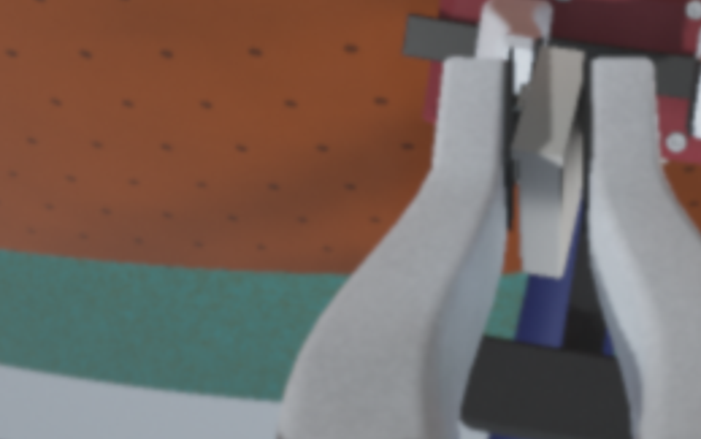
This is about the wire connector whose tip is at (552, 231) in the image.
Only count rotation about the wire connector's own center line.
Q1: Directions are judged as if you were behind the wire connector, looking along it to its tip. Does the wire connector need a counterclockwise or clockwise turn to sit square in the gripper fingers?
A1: counterclockwise
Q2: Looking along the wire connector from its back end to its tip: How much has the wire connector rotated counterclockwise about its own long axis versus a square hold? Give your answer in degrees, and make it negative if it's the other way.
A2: -11
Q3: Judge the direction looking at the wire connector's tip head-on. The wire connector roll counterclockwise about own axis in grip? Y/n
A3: yes
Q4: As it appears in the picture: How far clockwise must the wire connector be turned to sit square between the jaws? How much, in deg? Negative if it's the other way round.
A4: -11
